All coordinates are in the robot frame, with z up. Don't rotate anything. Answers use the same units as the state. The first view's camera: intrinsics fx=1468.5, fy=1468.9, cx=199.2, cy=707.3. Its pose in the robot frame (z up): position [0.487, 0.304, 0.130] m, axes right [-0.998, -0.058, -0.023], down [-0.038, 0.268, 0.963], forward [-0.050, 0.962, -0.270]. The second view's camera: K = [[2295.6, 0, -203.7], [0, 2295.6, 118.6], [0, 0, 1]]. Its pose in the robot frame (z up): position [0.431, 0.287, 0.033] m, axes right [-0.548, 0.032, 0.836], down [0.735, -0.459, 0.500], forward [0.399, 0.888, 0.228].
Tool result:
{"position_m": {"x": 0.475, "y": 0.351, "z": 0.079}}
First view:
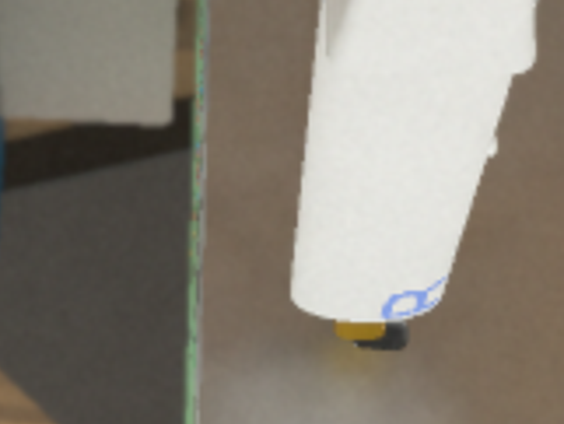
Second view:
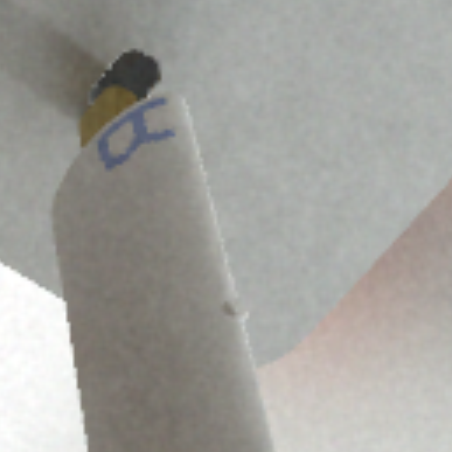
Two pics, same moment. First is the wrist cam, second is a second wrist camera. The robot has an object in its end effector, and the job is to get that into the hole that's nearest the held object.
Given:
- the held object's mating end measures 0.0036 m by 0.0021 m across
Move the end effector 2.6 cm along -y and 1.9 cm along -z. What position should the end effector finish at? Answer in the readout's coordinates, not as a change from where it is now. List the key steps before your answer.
Now at {"x": 0.475, "y": 0.351, "z": 0.079}
Move by {"x": 0.000, "y": -0.026, "z": -0.019}
x: 0.475 + 0.000 = 0.475
y: 0.351 - 0.026 = 0.325
z: 0.079 - 0.019 = 0.060
Answer: {"x": 0.475, "y": 0.325, "z": 0.060}
